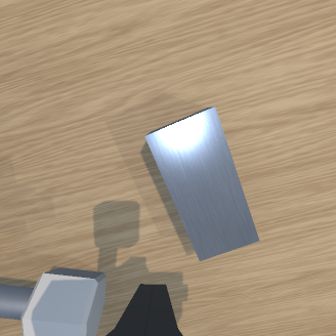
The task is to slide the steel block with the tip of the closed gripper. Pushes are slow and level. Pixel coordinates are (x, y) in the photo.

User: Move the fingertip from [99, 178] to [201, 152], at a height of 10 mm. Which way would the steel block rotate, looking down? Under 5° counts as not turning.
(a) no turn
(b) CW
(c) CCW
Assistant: b
